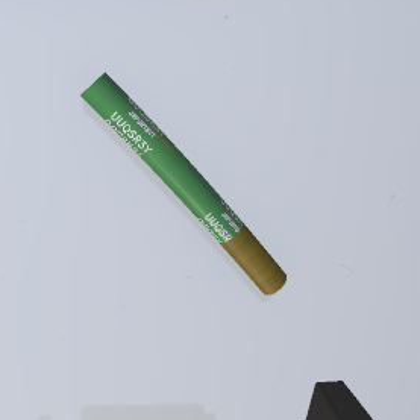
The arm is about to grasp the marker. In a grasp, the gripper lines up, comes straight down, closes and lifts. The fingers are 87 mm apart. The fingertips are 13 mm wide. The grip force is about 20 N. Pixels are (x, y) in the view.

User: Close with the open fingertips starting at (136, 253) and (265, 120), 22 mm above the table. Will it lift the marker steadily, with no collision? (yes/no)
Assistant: no
